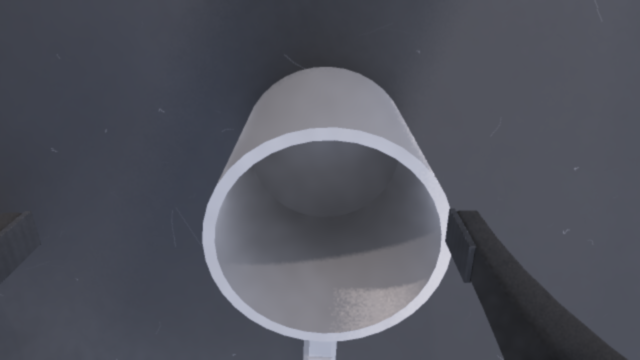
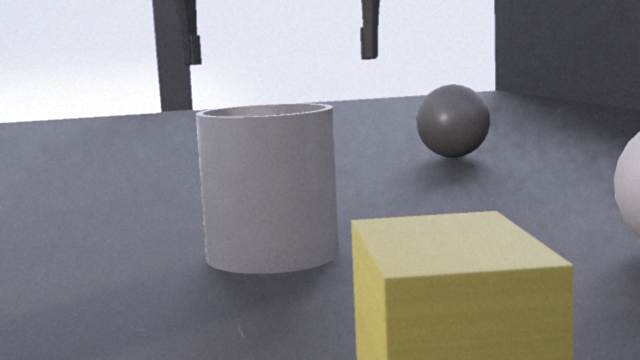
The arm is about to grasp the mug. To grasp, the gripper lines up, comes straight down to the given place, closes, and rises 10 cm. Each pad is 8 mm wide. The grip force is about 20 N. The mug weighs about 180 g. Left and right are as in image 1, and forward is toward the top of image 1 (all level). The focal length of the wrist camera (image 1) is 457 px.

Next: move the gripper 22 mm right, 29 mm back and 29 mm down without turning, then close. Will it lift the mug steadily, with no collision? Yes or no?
Yes

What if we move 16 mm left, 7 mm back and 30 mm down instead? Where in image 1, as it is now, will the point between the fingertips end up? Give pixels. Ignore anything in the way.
(202, 194)

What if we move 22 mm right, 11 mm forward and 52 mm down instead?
(336, 111)
